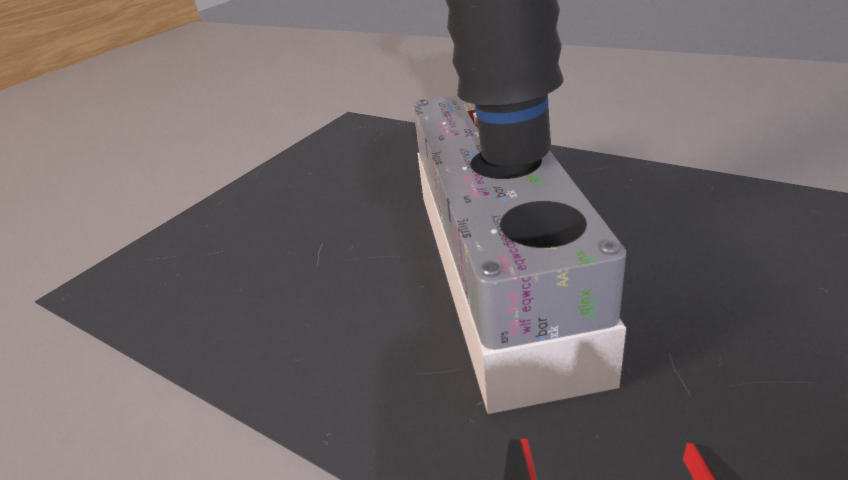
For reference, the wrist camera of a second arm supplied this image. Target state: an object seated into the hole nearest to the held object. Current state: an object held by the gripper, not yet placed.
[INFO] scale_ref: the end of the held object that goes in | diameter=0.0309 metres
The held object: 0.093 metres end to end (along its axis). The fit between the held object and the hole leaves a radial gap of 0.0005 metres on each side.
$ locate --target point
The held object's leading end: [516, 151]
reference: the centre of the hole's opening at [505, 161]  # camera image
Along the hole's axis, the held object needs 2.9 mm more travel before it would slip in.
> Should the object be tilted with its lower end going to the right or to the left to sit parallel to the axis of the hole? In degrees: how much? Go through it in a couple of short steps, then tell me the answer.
Lower end at [516, 151]
50 mm back along its center line: [504, 38]
If it were straight, that would be at [513, 38]
The difference has a component of 8.6 px to the left
At about 2.52 px/mm, that's 8.6 / 2.52 = 3.4 mm
Its top leans asin(3.4 / 50) = 4° that way, so its lower end points to the right
=> 4 degrees left
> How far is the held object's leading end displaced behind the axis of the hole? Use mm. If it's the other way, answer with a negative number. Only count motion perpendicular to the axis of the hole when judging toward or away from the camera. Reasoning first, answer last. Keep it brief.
Lower end at [516, 151], hole at [505, 161]
Gap along the axis ≈ 2.9 mm
Pushed straight in, it lands at [516, 157]
Its miss has a component of 3.6 px away from the viewer
Scale that way ≈ 1.03 px/mm
Offset = 3.6 / 1.03 = 3.5 mm
=> +3.5
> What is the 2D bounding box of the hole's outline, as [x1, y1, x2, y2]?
[470, 145, 541, 179]
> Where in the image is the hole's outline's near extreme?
[506, 179]
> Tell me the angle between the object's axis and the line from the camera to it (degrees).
66
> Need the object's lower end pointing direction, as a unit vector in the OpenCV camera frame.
[0.17, 0.84, 0.52]
